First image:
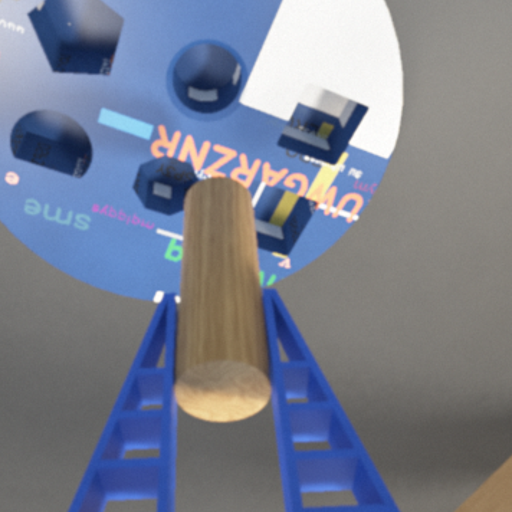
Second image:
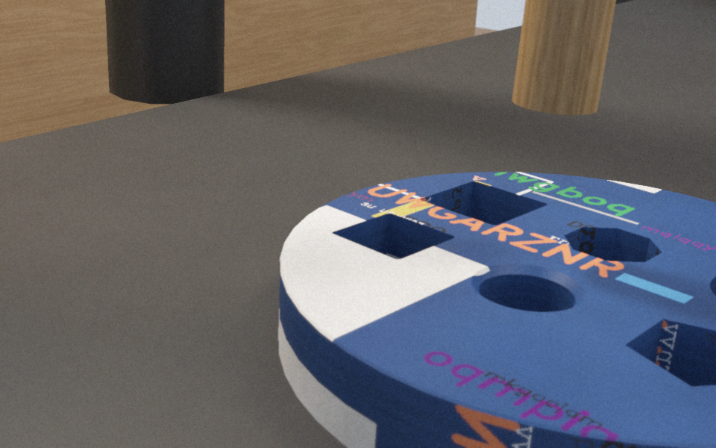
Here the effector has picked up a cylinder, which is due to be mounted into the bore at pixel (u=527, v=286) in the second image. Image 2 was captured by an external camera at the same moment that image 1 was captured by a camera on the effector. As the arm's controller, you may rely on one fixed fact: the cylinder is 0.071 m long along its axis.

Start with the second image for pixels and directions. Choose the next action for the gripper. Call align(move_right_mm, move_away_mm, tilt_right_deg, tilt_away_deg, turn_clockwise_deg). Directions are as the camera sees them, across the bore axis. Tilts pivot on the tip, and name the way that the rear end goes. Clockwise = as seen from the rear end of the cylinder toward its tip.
align(-0.7, -21.8, -1, -1, 0)
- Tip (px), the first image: [218, 206]
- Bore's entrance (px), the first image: [207, 82]
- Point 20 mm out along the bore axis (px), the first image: [208, 108]
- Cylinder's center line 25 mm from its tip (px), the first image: [219, 258]
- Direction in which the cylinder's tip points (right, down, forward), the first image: [0.00, -0.69, 0.72]
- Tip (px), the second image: [554, 104]
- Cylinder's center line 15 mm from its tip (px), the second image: [563, 42]
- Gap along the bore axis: 38.9 mm
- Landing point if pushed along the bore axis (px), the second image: [535, 252]
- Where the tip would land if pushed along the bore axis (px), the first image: [215, 144]
